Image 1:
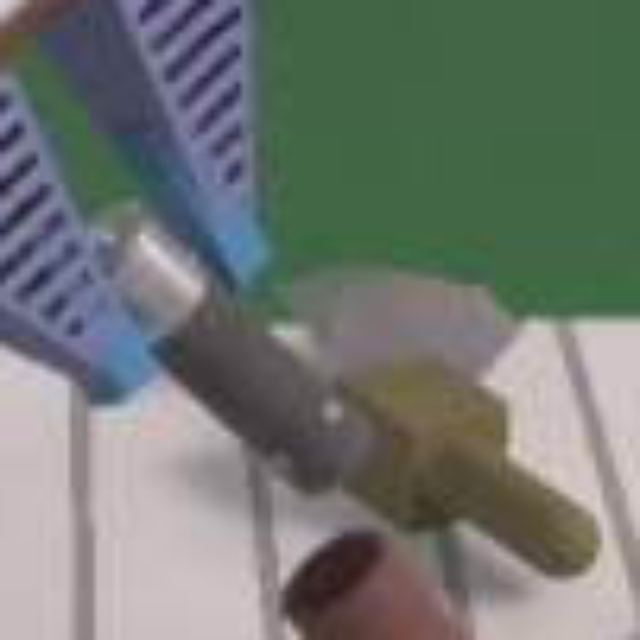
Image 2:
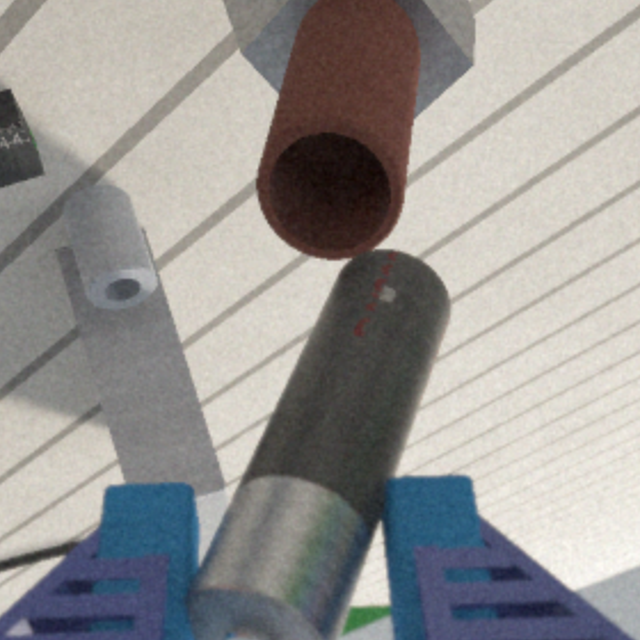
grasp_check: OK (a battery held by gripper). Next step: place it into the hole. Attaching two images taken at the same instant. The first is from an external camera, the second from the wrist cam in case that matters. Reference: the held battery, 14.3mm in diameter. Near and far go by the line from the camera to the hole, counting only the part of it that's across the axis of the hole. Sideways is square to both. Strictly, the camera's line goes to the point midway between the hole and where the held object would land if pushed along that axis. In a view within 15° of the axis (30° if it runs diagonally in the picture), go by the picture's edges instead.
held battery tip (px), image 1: (331, 456)
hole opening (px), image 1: (332, 572)
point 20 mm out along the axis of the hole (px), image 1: (253, 472)
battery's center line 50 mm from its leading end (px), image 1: (101, 243)
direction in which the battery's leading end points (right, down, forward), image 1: [0.61, 0.62, 0.49]
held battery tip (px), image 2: (392, 302)
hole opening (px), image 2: (329, 194)
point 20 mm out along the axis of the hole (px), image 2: (309, 296)
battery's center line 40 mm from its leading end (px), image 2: (288, 556)
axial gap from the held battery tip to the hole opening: 13.5 mm
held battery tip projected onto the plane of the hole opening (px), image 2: (400, 236)
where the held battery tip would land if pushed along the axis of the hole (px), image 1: (384, 523)

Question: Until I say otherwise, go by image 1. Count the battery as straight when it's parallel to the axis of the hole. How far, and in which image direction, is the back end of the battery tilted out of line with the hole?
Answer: 8° to the left

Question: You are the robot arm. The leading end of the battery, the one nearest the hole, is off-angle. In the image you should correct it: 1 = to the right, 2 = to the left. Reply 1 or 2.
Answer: 2

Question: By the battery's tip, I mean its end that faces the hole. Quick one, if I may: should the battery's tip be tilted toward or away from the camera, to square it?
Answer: Toward

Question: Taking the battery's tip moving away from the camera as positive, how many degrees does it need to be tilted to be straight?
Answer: -6°

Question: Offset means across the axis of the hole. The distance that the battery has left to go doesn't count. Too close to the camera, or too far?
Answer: Too far.

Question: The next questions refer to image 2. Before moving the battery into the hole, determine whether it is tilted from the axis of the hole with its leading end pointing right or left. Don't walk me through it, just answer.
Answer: right

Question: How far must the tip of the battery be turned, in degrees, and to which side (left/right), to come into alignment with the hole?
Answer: 10 degrees, left
